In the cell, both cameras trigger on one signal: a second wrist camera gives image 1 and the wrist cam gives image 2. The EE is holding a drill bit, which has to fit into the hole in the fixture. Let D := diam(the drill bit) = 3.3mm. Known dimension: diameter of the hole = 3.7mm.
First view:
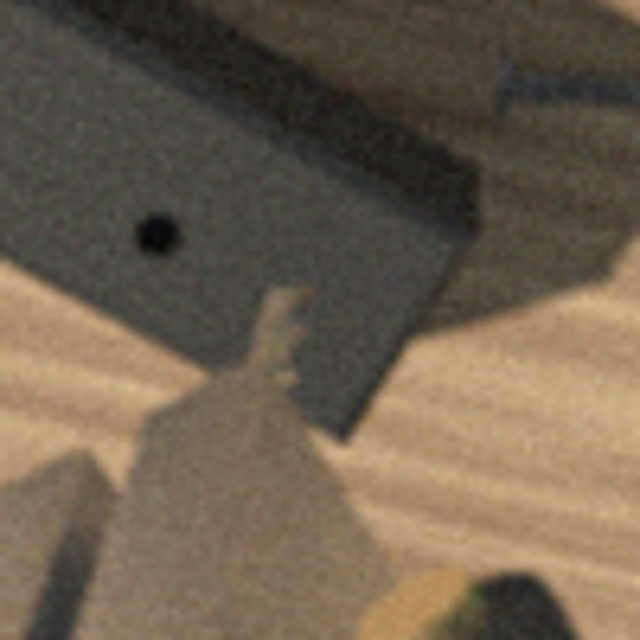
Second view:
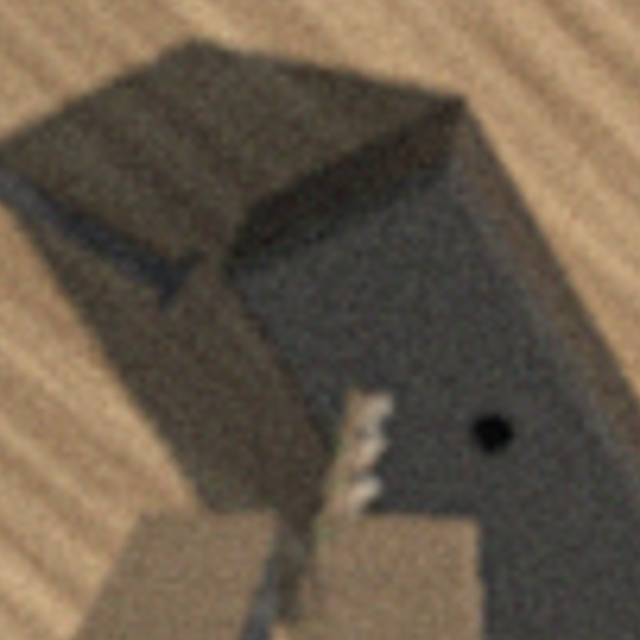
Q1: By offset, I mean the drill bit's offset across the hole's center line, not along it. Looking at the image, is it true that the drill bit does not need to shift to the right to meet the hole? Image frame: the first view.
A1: Yes
